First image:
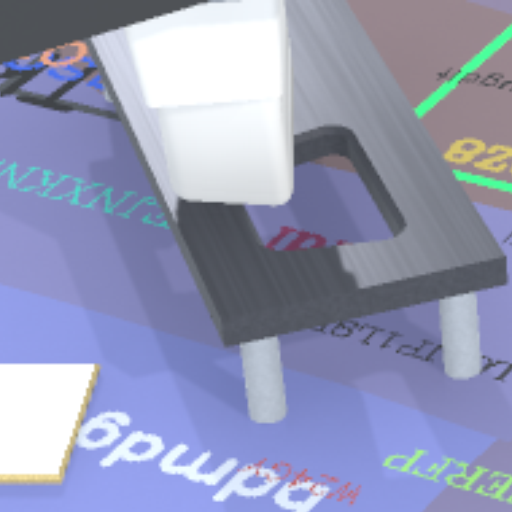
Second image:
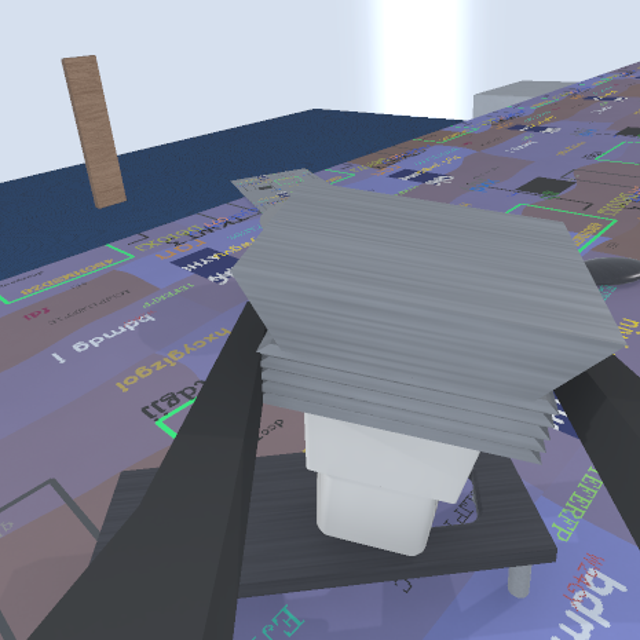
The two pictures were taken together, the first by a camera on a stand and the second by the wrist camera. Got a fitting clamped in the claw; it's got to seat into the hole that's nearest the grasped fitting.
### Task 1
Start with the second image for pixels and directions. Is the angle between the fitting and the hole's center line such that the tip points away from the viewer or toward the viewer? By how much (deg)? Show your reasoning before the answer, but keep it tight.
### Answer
If it were straight, the fitting would be seen about 42° from end-on
It's seen about 41° from end-on
Its tail end leans 42 - 41 = 1° toward the viewer, so its tip points away from the viewer
Final answer: 1° away
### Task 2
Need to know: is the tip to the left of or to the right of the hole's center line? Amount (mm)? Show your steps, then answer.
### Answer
Tip at [372, 516], hole at [419, 495]
Gap along the axis ≈ 2.5 mm
Pushed straight in, it lands at [372, 524]
Its miss has a component of 47.4 px to the left
Scale that way ≈ 4.11 px/mm
Offset = 47.4 / 4.11 = 11.5 mm
Final answer: 11.5 mm left
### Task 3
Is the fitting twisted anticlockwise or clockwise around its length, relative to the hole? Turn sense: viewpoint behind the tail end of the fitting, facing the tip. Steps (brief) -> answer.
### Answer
Across its tip, its midline runs from [315, 502] to [431, 530]
Matched to the hole, that would run from [313, 515] to [429, 517]
So it's rolled about 16° clockwise
Final answer: Clockwise
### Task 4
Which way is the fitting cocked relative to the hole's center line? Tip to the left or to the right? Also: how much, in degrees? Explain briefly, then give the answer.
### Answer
Tip at [372, 516]
50 mm back along its center line: [405, 340]
If it were straight, that would be at [363, 335]
The difference has a component of 42.4 px to the right
At about 4.97 px/mm, that's 42.4 / 4.97 = 8.5 mm
Its tail end leans asin(8.5 / 50) = 10° that way, so its tip points to the left
Final answer: 10° left
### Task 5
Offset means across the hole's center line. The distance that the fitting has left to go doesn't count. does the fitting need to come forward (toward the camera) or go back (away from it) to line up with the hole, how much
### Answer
back, 9.2 mm
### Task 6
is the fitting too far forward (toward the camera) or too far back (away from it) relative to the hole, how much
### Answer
too far forward, 9.2 mm
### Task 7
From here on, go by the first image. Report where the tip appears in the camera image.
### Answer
[234, 141]
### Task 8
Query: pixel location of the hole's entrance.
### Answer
[309, 190]
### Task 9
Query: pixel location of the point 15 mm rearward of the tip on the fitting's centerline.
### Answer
[220, 53]
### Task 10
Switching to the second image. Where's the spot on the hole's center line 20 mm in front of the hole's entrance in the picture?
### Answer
[418, 431]
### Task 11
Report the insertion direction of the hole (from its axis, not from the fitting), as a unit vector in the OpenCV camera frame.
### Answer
[0.07, 0.92, 0.38]
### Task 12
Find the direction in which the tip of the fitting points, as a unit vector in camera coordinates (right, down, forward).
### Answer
[-0.10, 0.90, 0.41]
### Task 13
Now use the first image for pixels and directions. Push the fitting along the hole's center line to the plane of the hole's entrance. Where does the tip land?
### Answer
[236, 157]
